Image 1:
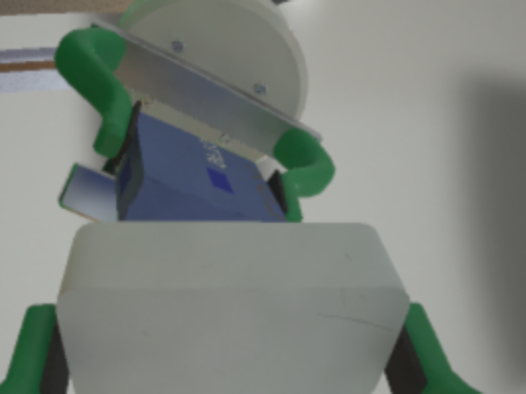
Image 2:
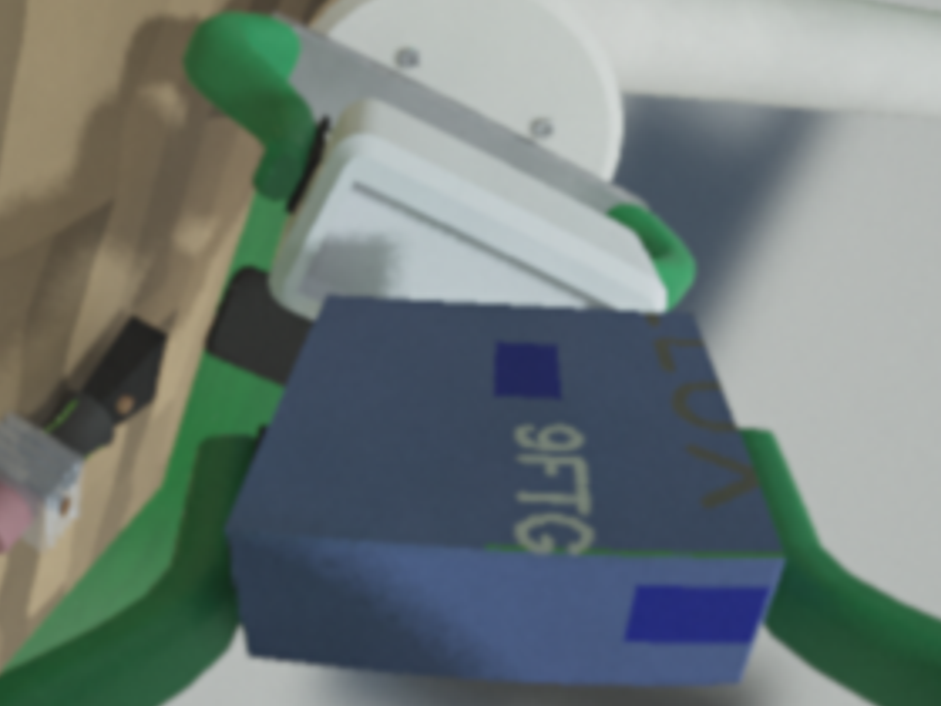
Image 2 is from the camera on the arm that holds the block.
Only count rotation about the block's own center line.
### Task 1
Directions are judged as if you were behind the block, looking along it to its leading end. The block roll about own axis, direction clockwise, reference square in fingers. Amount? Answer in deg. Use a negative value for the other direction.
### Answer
0
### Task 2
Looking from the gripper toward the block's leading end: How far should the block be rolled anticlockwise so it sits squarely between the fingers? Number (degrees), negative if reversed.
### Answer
0
